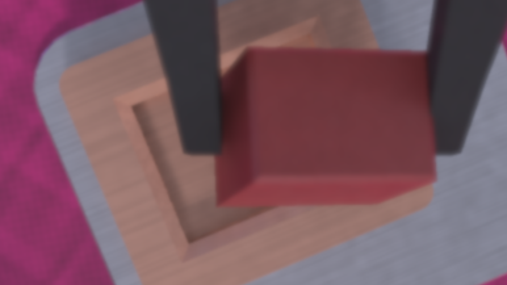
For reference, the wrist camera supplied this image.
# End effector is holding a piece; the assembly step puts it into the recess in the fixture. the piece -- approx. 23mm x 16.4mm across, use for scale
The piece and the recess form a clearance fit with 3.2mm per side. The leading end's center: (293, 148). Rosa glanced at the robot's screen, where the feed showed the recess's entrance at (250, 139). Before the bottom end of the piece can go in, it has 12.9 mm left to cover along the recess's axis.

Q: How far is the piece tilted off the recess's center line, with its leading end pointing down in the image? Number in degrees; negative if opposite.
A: 13.2
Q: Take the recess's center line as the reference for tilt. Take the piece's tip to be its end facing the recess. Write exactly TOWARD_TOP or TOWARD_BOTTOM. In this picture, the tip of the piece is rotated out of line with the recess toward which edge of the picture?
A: TOWARD_BOTTOM
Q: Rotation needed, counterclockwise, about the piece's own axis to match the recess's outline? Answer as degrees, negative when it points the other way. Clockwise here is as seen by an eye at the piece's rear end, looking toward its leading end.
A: 21.7
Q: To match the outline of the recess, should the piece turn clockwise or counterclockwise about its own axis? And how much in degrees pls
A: 21.7° counterclockwise
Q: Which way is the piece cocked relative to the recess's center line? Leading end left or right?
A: left
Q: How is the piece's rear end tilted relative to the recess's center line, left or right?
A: right
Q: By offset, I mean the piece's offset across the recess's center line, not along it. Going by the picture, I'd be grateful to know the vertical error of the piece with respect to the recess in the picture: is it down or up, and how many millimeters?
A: Down, 0.7 mm
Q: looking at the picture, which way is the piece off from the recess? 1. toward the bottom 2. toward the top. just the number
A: 1
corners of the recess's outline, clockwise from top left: (130, 106), (311, 32), (367, 171), (189, 246)
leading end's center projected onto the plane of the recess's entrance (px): (283, 144)
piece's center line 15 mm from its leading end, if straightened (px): (307, 154)
